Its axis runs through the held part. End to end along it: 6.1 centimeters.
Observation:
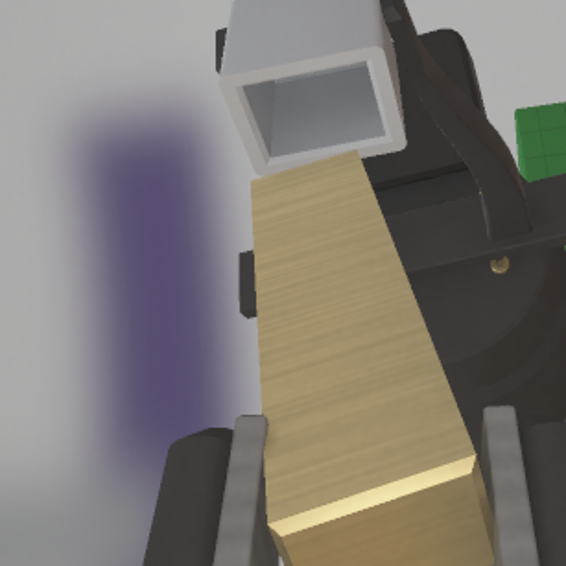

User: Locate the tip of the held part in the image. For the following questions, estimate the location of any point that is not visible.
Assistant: [313, 196]

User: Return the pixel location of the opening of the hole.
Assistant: [316, 115]

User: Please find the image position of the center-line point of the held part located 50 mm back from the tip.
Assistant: [368, 444]

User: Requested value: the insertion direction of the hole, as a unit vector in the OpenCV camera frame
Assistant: [-0.07, -0.65, 0.76]

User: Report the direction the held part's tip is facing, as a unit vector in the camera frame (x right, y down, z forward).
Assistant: [-0.19, -0.35, 0.92]

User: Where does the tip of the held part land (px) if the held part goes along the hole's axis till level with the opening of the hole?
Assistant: [314, 101]

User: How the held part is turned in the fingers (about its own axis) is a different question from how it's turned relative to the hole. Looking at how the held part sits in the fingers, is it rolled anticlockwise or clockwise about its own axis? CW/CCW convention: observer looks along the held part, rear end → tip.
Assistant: anticlockwise

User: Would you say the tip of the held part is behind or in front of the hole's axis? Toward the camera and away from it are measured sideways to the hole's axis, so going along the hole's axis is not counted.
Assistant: in front

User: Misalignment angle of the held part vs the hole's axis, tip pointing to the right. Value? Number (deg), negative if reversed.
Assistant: -5.4

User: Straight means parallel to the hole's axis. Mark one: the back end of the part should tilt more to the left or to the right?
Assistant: left

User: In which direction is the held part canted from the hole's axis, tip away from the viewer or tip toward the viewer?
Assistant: away
